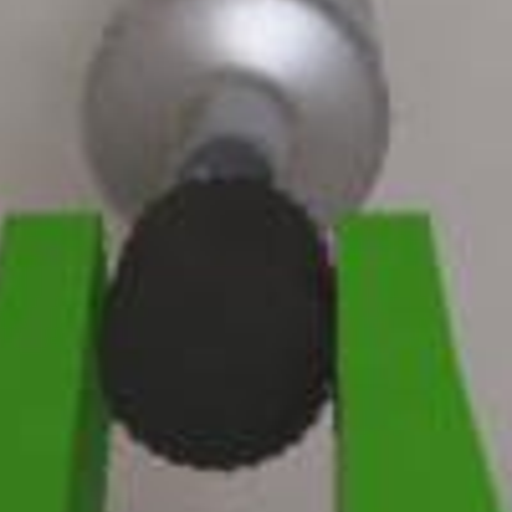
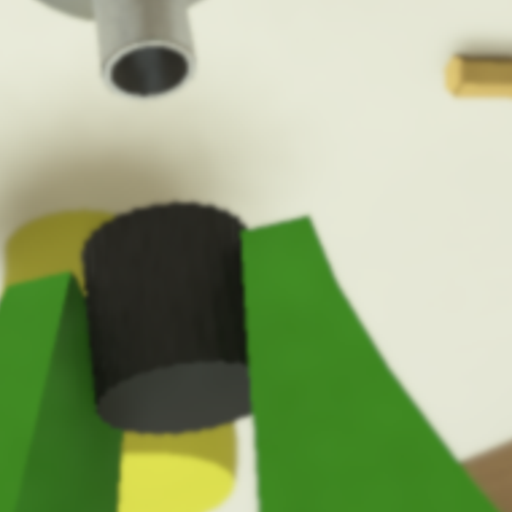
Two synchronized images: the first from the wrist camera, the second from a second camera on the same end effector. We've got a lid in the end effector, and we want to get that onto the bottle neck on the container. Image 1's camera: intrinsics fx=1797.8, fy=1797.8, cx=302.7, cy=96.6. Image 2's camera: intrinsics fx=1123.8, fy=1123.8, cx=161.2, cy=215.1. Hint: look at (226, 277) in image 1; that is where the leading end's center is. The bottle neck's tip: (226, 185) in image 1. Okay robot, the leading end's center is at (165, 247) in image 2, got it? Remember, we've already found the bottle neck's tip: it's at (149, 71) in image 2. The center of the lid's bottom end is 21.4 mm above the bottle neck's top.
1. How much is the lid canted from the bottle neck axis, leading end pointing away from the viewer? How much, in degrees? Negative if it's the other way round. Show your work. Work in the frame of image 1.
If it were straight, the lid would be seen about 21° from end-on
It's seen about 21° from end-on
Its tail end leans 21 - 21 = 0°
=> 0
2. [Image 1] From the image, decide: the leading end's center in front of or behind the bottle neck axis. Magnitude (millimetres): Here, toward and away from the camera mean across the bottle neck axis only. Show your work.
Image 1: leading end at (226, 277), bottle neck at (226, 185)
Image 2: leading end at (165, 247), bottle neck at (149, 71)
Let g be the gap along the axis, d the offset away from image 1's camera, and s the offset to the right in image 1
s ≈ 0.9 mm
In image 1 it looks 6.8 mm out along the axis: 0.31 g + 0.95 d - 0.01 s = 6.8
In image 2 it looks 16.6 mm out along the axis: 0.78 g - 0.63 d + 0.02 s = 16.6
Solving: g = 21.4 mm, d = 0.2 mm
=> 0.2 mm behind
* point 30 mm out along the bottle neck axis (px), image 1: (208, 315)
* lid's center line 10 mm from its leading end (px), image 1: (220, 328)
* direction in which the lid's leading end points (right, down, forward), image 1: [0.00, -0.26, 0.97]
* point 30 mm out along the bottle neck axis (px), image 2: (187, 327)
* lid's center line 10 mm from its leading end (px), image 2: (178, 342)
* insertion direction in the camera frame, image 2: [-0.12, -0.84, 0.52]
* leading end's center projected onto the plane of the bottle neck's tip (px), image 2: (140, 71)
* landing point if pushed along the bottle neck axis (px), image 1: (236, 189)
